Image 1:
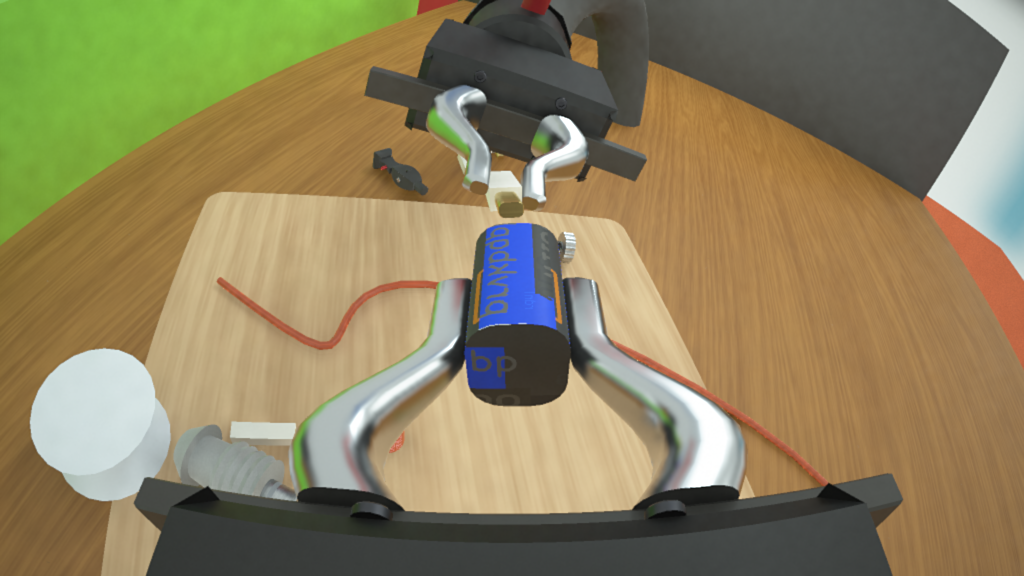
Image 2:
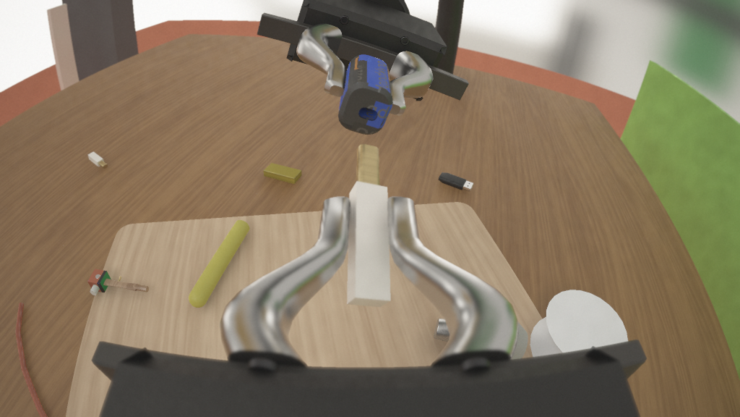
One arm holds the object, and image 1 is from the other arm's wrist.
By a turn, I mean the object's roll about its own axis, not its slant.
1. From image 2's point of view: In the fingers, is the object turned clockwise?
yes

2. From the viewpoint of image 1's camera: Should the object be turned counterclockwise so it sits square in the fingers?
no

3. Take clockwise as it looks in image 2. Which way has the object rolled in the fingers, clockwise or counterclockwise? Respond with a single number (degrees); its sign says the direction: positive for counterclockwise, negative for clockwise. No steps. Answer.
-20
